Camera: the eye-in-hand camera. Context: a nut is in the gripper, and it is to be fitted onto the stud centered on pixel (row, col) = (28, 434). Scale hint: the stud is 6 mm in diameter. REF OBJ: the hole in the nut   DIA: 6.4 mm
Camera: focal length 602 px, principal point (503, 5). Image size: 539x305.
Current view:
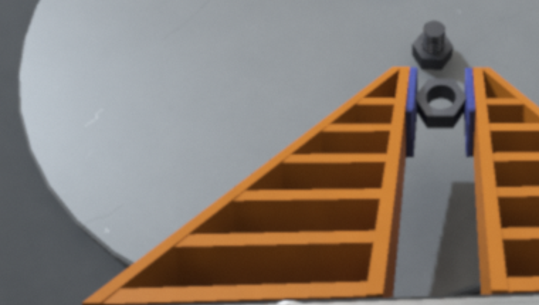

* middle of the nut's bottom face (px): (440, 110)
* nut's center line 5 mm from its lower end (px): (440, 96)
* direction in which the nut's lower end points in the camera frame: [-0.08, 0.70, 0.71]
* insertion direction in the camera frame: [-0.14, 0.67, 0.73]
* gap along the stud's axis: 9 mm
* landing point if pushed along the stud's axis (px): (438, 131)
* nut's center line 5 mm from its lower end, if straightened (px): (442, 97)

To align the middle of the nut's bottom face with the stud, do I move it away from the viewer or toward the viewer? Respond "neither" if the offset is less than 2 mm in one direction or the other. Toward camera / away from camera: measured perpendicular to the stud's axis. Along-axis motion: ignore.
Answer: away

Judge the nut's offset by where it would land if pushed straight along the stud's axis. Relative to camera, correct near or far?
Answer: Far
